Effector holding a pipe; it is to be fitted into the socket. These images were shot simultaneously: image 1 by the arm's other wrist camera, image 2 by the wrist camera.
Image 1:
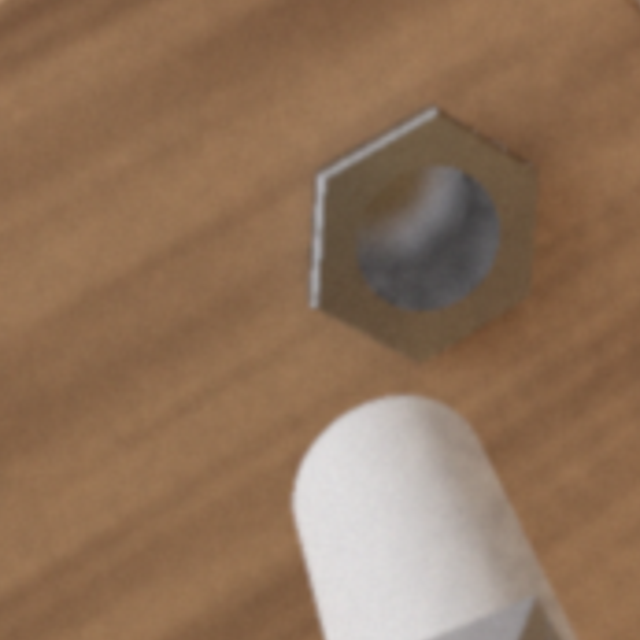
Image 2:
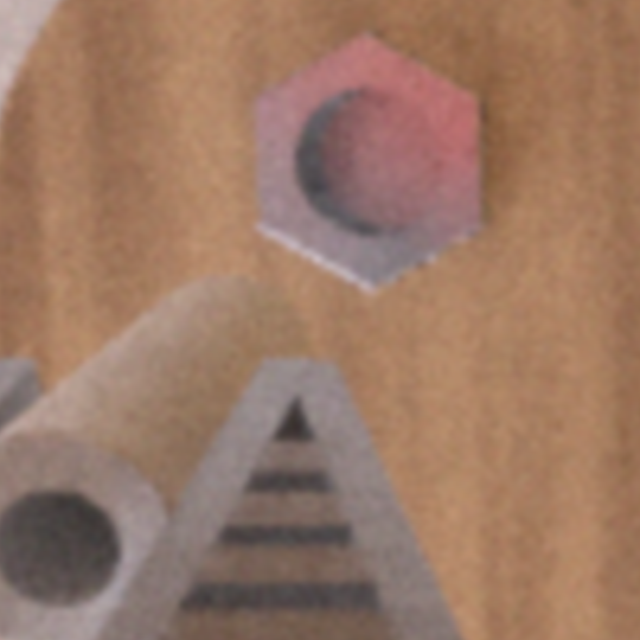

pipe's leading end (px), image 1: x=391, y=486
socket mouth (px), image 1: x=429, y=238
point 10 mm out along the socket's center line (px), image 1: x=455, y=270
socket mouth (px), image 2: x=368, y=162
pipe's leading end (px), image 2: x=230, y=356
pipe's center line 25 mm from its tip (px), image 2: x=164, y=429
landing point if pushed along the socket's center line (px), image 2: x=343, y=297
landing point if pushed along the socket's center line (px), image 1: x=293, y=285

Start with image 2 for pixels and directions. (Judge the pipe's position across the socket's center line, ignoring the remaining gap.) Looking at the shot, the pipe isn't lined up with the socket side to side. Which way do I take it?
Right

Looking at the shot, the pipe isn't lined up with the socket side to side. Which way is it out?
Left

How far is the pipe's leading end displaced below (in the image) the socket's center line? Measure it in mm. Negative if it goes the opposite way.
13.4

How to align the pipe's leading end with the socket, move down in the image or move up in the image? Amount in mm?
13.4 mm up

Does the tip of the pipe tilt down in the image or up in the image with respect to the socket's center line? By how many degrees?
4 deg up

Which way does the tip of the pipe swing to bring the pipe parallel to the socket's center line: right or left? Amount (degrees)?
5 deg right

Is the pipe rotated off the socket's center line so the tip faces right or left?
left
